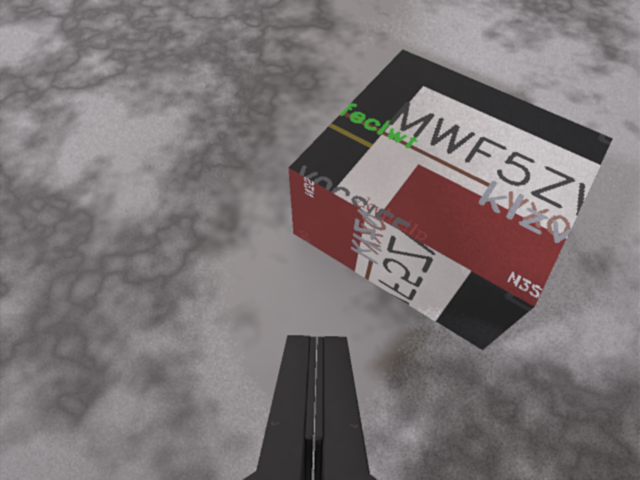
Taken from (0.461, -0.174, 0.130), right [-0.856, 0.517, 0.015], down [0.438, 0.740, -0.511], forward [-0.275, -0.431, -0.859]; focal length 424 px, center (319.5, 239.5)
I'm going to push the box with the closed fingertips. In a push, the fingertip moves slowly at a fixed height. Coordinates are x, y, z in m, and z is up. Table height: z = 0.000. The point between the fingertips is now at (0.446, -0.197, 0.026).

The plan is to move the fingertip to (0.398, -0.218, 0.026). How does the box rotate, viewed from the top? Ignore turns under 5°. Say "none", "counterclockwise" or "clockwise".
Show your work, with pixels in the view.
The push goes from (316, 359) to (418, 215).
In the view, it goes mostly up.
The center of mass is at (440, 190). Projected to the push's height, it's at (446, 174).
The push's line passes through the center of mass.
Pushing up, through the center of mass, slides it with almost no turn.
Answer: none

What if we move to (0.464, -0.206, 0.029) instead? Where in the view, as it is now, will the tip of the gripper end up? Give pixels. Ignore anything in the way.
(232, 363)

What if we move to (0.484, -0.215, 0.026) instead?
(138, 377)
